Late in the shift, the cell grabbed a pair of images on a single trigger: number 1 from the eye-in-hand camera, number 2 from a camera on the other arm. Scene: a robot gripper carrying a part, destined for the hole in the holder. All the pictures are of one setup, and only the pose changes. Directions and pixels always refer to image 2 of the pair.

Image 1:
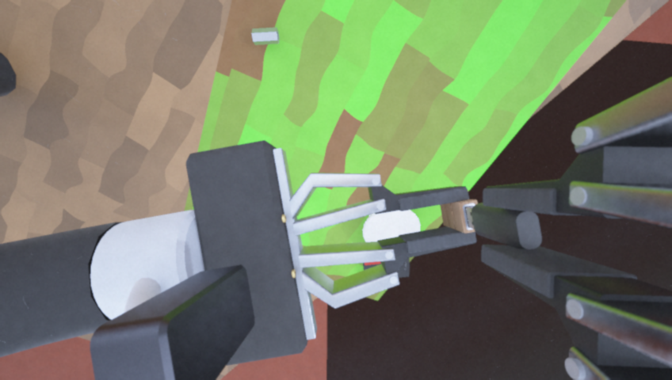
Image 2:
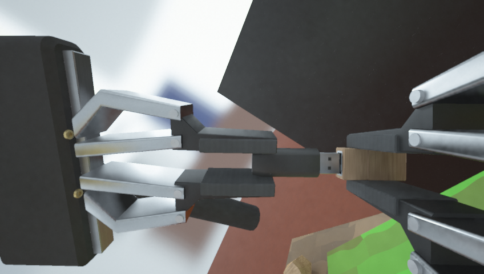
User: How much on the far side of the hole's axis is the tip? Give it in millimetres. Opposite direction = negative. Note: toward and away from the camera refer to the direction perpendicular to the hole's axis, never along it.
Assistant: 0
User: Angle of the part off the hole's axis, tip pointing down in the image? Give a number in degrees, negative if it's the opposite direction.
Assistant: 0
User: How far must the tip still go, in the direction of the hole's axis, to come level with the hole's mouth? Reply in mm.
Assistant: 1 mm

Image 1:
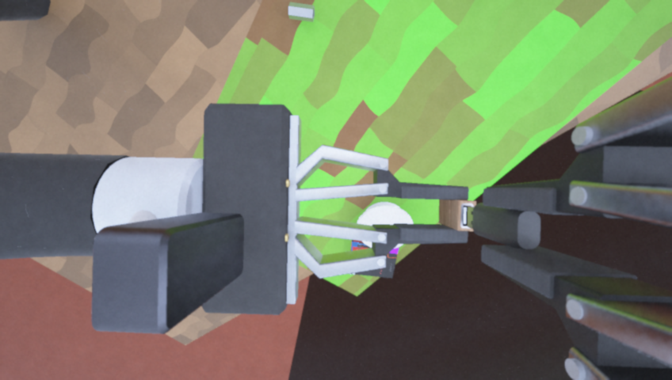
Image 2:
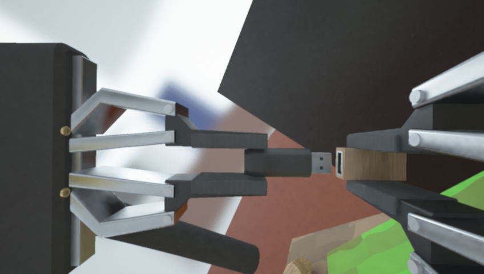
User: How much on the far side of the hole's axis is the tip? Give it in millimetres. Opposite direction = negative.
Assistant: 0
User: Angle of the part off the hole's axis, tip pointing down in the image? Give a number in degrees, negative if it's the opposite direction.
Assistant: 0
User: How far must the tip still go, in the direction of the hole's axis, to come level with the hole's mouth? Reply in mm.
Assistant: 6 mm

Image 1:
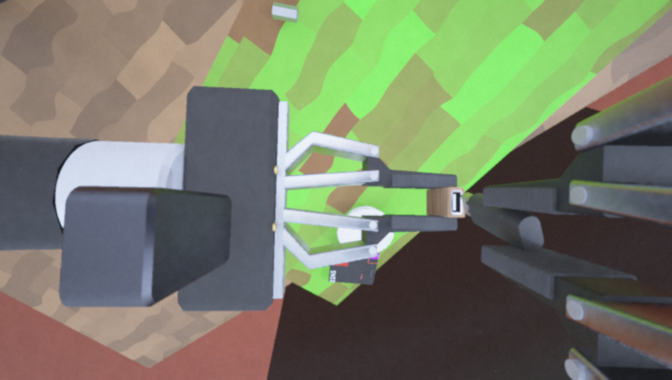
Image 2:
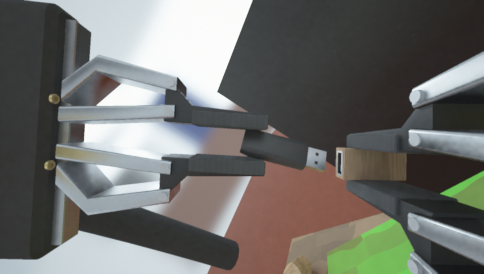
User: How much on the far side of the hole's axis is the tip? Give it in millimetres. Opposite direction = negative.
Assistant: 2
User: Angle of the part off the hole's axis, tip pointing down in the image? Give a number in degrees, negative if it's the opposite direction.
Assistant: 14
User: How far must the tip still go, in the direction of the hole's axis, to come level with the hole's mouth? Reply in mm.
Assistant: 8 mm

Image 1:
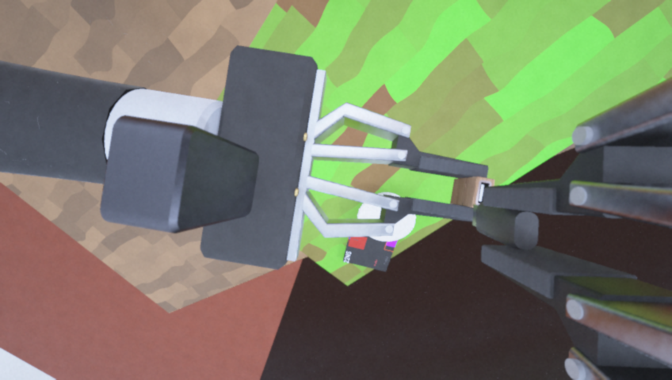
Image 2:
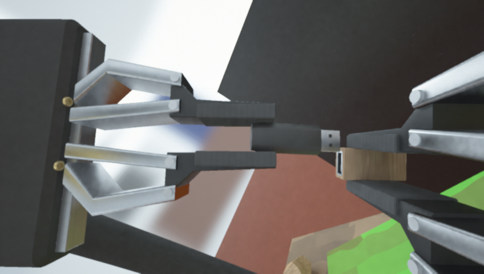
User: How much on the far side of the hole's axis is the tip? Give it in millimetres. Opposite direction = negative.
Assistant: -4
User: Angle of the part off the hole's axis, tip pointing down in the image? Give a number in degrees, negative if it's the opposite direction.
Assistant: 2
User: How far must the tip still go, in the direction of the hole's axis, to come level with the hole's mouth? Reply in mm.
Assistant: 2 mm

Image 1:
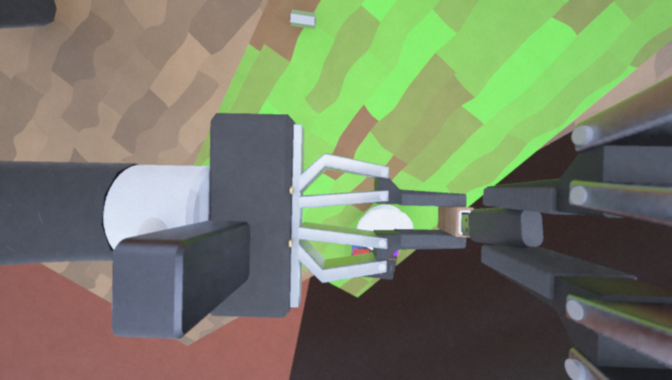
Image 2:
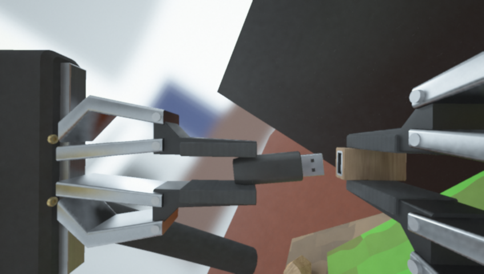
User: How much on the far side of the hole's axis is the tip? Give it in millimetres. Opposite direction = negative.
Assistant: -5
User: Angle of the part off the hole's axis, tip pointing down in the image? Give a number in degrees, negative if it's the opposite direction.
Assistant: -6
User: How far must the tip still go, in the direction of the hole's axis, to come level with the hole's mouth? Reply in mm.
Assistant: 12 mm
